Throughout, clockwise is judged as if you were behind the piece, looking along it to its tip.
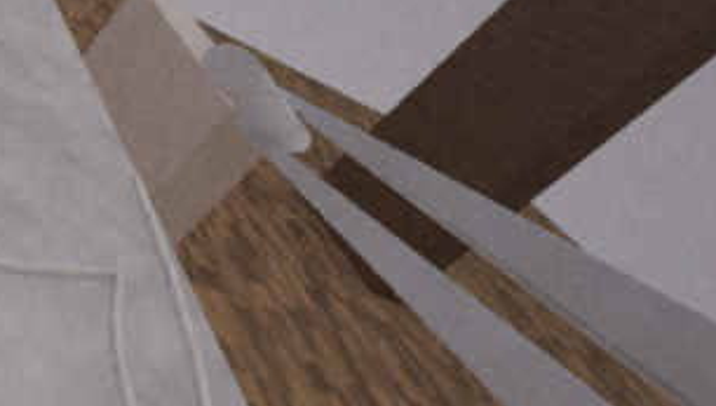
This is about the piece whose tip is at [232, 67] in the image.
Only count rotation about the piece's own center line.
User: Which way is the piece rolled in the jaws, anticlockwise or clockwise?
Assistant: clockwise
